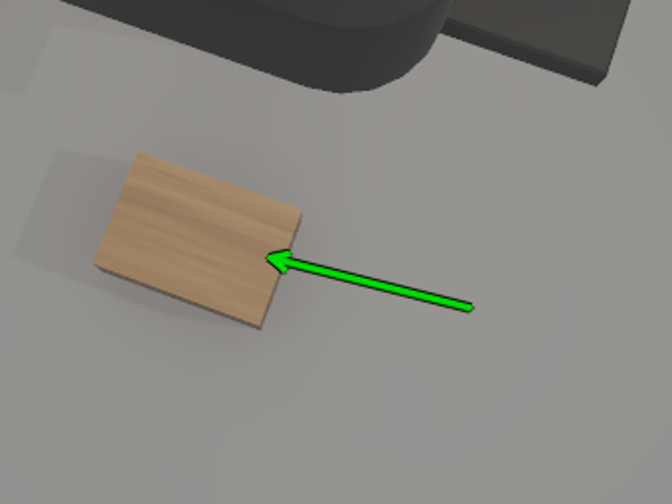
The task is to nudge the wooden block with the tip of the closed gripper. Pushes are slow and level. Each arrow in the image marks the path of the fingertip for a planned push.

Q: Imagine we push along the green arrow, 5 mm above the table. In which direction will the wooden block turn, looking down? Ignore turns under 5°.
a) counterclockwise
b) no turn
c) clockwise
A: b
